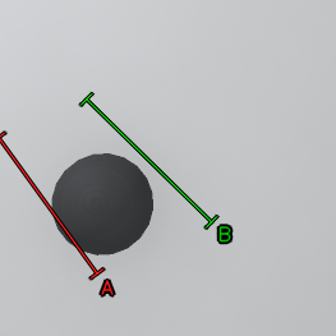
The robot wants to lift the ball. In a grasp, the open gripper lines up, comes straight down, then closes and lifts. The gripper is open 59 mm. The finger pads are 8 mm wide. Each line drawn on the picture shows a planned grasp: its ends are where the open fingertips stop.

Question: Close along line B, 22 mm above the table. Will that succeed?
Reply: No
